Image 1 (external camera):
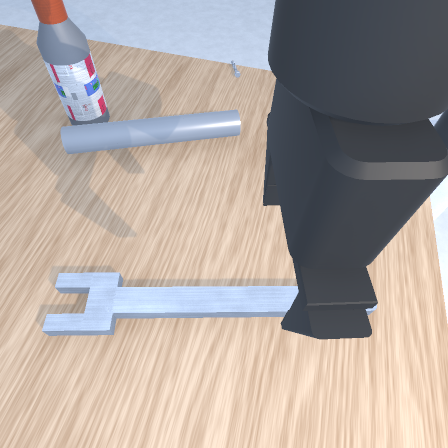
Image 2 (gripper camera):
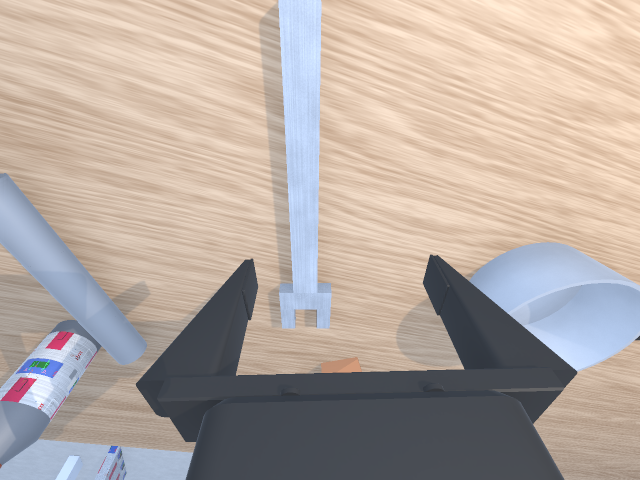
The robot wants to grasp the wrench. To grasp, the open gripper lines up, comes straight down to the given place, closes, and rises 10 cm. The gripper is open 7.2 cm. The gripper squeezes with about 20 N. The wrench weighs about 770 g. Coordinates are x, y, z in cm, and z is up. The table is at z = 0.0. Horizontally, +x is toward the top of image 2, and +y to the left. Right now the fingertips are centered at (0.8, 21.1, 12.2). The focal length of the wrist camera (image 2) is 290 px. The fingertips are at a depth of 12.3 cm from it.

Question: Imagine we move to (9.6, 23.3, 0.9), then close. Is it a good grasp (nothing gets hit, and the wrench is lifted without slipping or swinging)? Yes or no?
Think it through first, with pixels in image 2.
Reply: Open fingertips: (228, 24) and (355, 23)
Their height above the table: 0.9 cm
Way in: clear.
The fingers overlap it by 0.5 cm from their tips.
Width at the pads: 2.2 cm
Once gripped, the pads press on it head-on.
Weight: about 770 g
Center of mass: (304, 225), 13.7 cm horizontally from the middle of where it's gripped
That's more twist than the pads can resist.
Answer: No
